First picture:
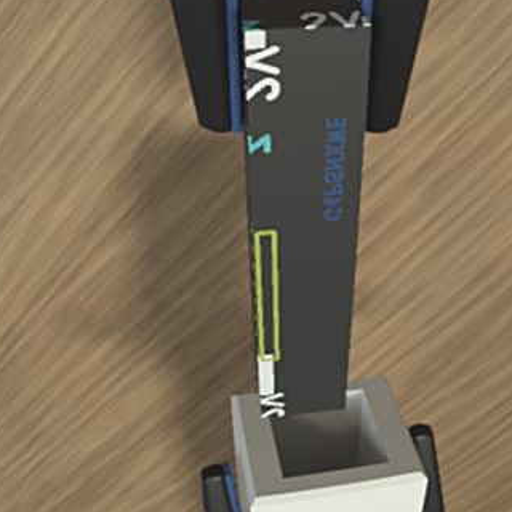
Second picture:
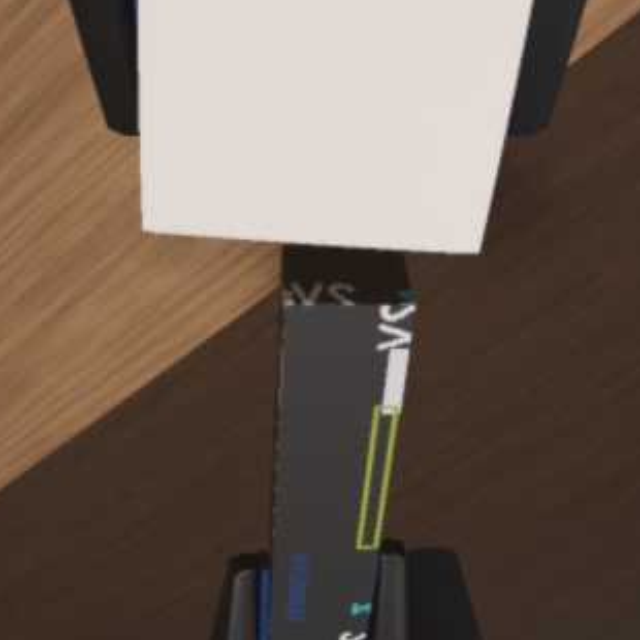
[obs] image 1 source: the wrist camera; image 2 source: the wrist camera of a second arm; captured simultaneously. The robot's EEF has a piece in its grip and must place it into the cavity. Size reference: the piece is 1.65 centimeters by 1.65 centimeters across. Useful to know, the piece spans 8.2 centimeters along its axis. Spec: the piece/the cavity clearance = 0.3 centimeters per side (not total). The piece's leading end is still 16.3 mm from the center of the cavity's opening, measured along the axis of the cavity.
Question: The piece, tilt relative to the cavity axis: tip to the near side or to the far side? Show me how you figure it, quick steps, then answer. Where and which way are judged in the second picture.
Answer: Tip at [345, 267]
50 mm back along its center line: [322, 518]
If it were straight, that would be at [316, 492]
The difference has a component of 27.1 px to the near side
At about 4.81 px/mm, that's 27.1 / 4.81 = 5.6 mm
Its back end leans asin(5.6 / 50) = 6° that way, so its tip points to the far side
=> far side
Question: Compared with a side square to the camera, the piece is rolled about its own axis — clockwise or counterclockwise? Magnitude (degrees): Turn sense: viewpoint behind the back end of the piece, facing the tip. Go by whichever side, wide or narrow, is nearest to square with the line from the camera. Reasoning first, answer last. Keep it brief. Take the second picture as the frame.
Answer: Across its tip, its midline runs from [283, 265] to [407, 267]
Square to the camera, that would run from [284, 261] to [407, 272]
So it's rolled about 7° clockwise
=> 7° clockwise
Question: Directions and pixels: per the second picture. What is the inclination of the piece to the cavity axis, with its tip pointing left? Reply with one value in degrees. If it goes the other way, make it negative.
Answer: 2
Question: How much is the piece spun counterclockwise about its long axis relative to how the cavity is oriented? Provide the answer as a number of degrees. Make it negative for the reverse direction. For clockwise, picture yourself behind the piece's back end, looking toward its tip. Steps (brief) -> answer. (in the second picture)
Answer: Across its tip, its midline runs from [283, 265] to [407, 267]
Matched to the cavity, that would run from [283, 264] to [407, 269]
So it's rolled about 3° clockwise
=> -3
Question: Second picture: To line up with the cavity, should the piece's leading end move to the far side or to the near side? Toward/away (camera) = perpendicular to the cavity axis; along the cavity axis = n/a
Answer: near side
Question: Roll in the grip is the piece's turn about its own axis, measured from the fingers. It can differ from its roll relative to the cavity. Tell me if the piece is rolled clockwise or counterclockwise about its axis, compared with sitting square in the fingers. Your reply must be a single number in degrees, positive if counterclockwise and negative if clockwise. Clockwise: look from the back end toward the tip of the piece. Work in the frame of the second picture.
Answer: 8
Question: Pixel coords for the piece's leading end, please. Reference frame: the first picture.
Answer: [298, 381]
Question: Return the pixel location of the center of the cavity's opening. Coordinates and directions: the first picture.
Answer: [325, 431]
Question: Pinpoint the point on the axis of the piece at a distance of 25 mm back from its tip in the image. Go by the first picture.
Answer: [298, 295]
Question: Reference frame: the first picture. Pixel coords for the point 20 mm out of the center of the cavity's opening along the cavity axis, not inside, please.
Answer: [327, 366]
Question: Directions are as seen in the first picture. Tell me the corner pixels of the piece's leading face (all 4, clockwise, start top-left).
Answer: [254, 355], [332, 347], [345, 409], [261, 418]
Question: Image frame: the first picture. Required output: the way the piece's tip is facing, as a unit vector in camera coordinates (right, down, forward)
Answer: [-0.01, 0.82, 0.57]
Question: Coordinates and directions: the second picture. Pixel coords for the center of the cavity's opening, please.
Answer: [310, 165]
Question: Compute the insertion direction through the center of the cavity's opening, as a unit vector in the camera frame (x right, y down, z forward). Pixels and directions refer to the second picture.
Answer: [0.08, -0.83, -0.55]
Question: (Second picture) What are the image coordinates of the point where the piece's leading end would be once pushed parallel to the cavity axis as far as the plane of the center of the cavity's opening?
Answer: [358, 166]
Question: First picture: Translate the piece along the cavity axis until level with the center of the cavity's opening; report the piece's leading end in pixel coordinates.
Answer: [298, 434]
